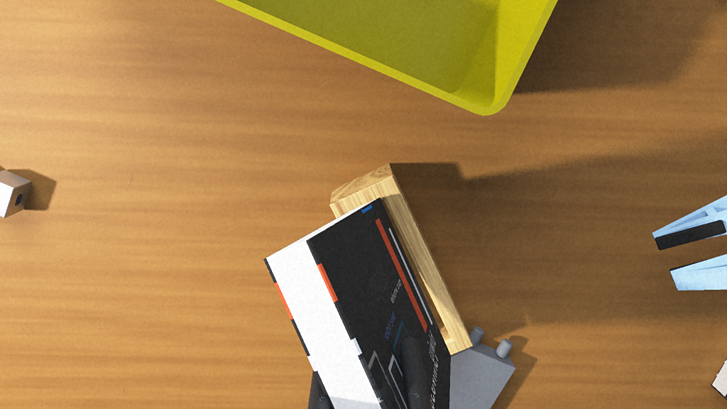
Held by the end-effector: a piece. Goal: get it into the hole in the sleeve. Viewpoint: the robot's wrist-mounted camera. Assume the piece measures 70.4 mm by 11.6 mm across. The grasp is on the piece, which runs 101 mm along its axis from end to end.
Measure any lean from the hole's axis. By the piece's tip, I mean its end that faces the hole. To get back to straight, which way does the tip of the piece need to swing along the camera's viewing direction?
Toward the camera

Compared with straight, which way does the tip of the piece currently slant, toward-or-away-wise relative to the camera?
Away from the camera

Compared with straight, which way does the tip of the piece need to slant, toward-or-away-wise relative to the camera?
Toward the camera

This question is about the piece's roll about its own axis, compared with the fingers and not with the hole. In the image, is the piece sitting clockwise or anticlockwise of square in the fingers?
anticlockwise

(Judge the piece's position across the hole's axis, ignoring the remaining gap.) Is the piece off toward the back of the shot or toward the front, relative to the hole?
Toward the front

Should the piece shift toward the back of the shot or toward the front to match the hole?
Toward the back

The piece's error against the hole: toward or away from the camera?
Toward

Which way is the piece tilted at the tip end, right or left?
Right

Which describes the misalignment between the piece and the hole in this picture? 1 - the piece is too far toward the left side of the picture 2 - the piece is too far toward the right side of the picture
1
